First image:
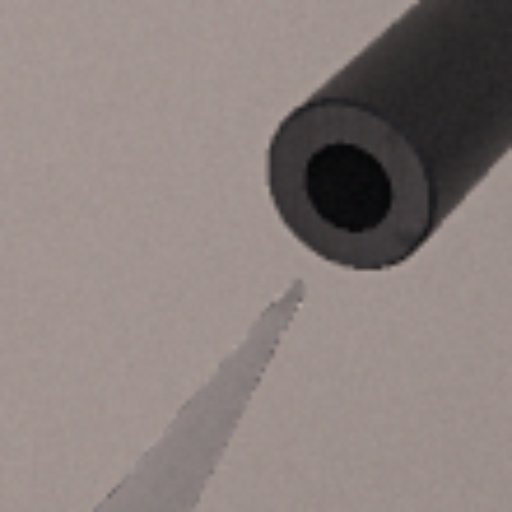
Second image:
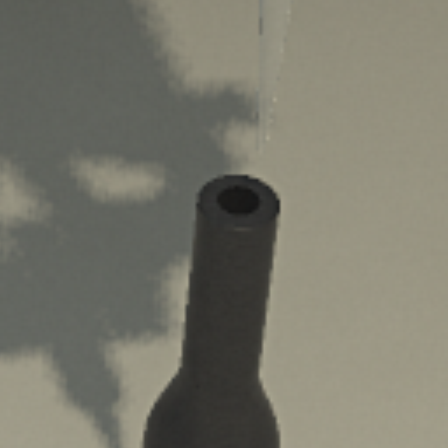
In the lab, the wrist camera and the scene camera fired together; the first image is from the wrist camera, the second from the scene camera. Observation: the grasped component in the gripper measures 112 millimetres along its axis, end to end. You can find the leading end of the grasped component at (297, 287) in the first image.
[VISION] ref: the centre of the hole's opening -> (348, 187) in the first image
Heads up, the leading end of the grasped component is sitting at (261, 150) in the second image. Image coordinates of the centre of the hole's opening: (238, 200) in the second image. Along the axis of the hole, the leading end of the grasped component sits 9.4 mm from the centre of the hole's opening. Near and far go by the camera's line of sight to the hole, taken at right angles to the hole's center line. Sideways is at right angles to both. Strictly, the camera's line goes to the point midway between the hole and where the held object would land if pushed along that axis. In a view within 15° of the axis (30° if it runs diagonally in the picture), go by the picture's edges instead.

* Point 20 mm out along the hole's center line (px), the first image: (215, 318)
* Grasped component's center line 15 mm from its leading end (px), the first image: (217, 406)
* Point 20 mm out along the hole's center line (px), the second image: (250, 103)
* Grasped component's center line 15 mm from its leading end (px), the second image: (268, 69)
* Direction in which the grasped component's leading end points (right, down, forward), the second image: [0.02, 0.79, 0.61]
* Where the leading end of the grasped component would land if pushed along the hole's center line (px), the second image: (255, 195)
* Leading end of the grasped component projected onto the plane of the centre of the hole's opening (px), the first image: (355, 227)
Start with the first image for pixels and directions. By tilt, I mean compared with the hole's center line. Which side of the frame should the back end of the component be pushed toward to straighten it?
Left
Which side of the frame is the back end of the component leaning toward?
Right
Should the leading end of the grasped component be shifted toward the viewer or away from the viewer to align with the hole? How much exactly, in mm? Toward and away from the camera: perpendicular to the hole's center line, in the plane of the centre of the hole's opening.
1.9 mm toward
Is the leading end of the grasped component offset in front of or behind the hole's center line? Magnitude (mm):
1.9 mm behind
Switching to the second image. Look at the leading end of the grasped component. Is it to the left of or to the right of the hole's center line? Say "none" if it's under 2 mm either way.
Right
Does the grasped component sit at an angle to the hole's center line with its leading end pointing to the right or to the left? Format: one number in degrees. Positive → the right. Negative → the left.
+1
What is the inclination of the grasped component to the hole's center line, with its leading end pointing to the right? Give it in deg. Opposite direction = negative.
+1
